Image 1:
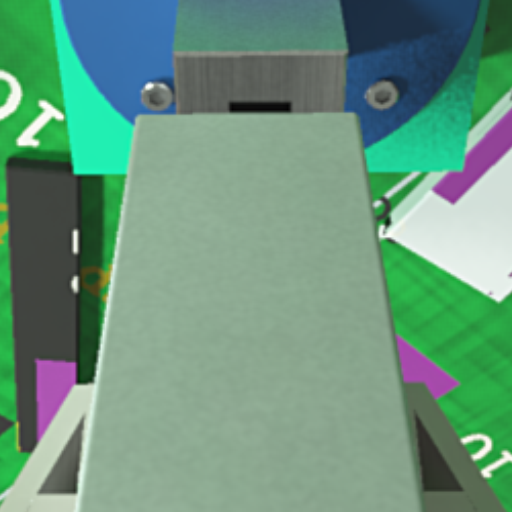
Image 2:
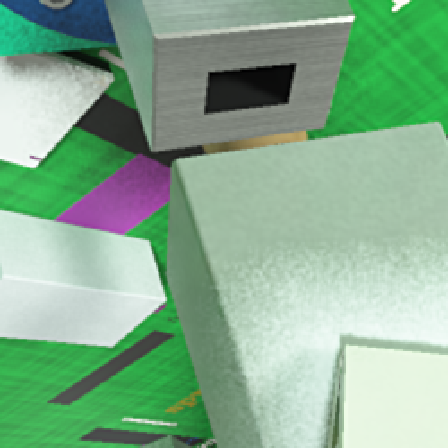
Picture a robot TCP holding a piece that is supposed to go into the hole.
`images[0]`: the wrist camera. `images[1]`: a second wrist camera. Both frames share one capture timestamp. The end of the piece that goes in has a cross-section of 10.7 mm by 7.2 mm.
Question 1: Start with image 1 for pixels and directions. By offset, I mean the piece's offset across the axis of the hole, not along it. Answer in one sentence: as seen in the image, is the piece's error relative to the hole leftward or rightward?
Its error is leftward.
